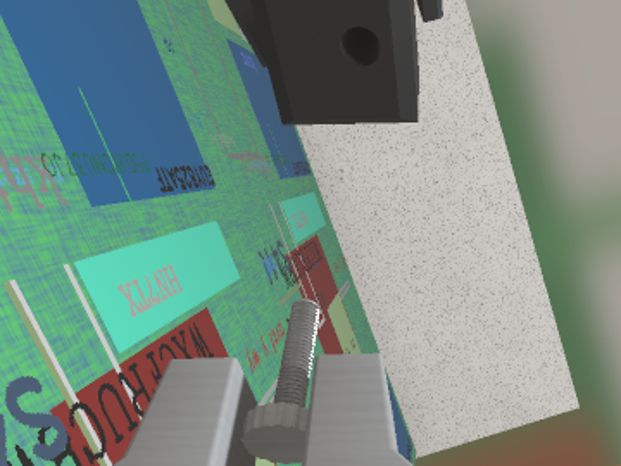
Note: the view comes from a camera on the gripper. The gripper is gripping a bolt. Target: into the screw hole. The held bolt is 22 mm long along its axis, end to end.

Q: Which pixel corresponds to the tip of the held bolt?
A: (306, 307)
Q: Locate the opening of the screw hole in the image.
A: (360, 46)
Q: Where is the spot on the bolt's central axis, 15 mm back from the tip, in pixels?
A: (290, 397)
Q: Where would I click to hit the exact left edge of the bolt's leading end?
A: (291, 305)
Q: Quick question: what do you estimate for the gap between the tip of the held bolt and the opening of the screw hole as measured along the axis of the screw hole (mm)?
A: 22.8
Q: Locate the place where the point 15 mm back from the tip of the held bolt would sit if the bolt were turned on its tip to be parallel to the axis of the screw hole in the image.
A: (293, 397)
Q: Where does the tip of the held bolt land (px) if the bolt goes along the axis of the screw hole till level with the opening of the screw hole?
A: (321, 199)
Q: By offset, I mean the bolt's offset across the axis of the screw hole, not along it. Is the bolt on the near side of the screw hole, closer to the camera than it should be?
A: No
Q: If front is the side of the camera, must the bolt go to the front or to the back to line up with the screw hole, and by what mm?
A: To the front, 26.4 mm.
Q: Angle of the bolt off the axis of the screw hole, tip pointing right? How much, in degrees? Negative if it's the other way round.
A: 1.3
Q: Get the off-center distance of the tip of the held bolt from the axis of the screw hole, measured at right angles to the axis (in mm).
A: 26.5
